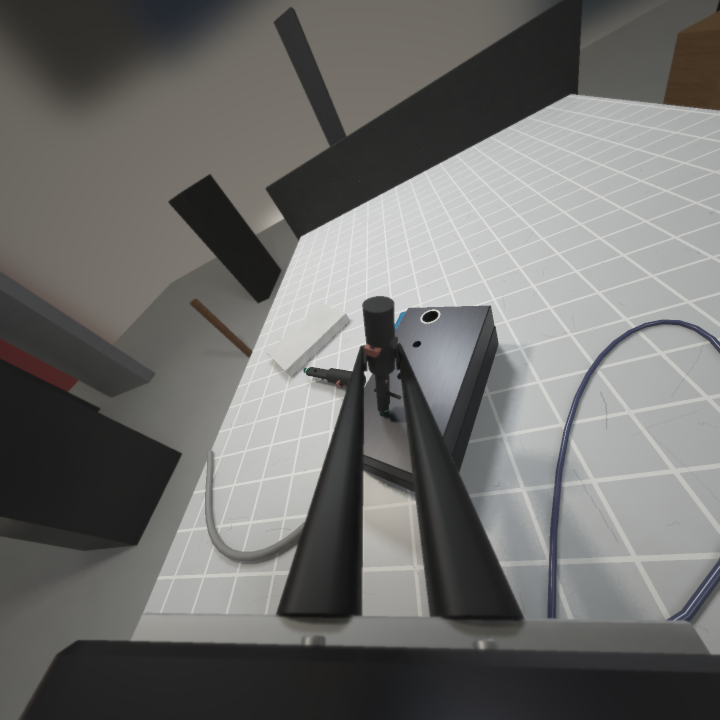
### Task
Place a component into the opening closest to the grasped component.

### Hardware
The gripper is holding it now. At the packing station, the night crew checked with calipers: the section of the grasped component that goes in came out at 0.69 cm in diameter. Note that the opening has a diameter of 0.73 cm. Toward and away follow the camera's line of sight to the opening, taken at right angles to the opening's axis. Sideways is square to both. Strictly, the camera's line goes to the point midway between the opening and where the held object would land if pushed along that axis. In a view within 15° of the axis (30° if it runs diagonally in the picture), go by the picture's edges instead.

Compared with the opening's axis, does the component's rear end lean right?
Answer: Yes
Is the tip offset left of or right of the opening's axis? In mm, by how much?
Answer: 0.0 mm
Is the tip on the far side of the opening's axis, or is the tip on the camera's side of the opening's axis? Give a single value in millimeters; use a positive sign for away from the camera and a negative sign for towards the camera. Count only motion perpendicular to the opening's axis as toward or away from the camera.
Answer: -1.8
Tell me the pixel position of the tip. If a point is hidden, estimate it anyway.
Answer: [384, 412]
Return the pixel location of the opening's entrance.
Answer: [384, 411]
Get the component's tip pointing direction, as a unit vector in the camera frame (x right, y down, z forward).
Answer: [0.09, 0.75, 0.66]
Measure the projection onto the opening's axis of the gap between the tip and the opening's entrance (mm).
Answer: 2.1
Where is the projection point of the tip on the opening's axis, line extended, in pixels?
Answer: [383, 410]
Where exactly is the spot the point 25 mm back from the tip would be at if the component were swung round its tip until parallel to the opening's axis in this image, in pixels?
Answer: [369, 392]
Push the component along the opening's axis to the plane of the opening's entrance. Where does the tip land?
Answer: [385, 413]
